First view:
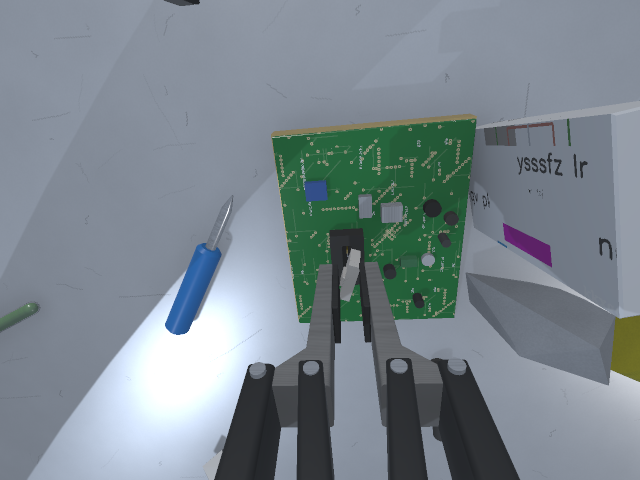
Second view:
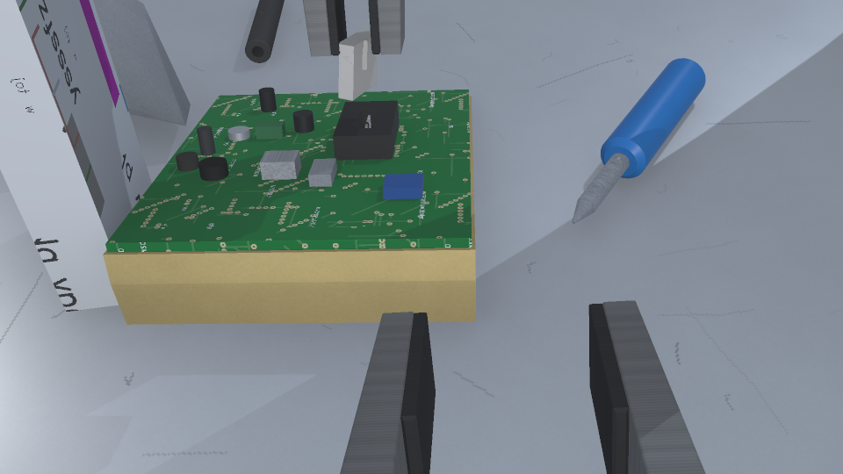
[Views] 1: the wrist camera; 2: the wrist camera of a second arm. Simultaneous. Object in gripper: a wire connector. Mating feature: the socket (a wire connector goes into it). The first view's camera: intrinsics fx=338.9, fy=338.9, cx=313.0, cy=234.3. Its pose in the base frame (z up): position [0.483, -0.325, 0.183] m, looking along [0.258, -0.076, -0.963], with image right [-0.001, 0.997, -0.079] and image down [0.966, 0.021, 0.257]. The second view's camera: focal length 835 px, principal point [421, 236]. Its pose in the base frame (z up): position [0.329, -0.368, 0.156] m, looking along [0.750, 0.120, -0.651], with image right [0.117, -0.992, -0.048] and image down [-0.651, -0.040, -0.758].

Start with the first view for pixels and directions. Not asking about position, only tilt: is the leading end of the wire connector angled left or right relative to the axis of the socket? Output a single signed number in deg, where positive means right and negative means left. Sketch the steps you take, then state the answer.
Leading end at [351, 264]
10 mm back along its center line: [349, 276]
If it were straight, that would be at [352, 276]
The difference has a component of 2.1 px left
At about 2.24 px/mm, that's 2.1 / 2.24 = 0.9 mm
Its back end leans asin(0.9 / 10) = 5° that way, so its leading end points right
Answer: 5
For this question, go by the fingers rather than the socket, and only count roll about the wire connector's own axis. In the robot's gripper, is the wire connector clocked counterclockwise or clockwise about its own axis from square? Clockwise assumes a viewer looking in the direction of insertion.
Clockwise
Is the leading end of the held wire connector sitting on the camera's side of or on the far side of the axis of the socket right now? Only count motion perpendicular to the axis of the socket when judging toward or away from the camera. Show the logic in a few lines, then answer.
The first view: leading end at [351, 264], socket at [347, 261]
The second view: leading end at [357, 91], socket at [366, 117]
Let g be the gap along the axis, d the offset away from the first view's camera, and s the offset to the right in the first view
s ≈ 1.5 mm
In the first view it looks 1.5 mm out along the axis: 0.52 g + 0.85 d - 0.01 s = 1.5
In the second view it looks 7.7 mm out along the axis: 0.94 g + 0.35 d + 0.04 s = 7.7
Solving: g = 9.7 mm, d = -4.1 mm
Answer: Camera's side
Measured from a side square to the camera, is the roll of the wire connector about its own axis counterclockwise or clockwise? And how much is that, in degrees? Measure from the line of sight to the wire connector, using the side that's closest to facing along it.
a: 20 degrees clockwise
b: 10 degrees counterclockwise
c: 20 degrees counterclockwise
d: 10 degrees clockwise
d
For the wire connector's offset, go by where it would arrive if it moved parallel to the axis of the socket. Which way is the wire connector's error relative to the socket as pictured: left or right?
Right
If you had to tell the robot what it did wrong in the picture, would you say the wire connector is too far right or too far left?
I'd say it's too far right.
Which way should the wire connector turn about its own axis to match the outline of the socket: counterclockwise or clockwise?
Counterclockwise
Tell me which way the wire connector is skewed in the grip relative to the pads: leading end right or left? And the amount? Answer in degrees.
Right, 6 degrees
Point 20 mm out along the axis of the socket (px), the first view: [349, 284]
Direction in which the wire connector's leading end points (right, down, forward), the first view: [0.16, -0.45, 0.88]
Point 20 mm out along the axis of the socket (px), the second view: [361, 52]
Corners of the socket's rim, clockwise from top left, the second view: [361, 107], [378, 107], [372, 128], [354, 128]
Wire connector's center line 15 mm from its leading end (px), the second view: [359, 40]
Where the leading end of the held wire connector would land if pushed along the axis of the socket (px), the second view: [360, 122]
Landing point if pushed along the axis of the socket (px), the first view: [350, 254]
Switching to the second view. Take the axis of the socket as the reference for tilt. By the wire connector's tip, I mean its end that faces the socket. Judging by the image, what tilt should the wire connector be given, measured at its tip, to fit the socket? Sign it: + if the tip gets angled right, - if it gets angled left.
5°
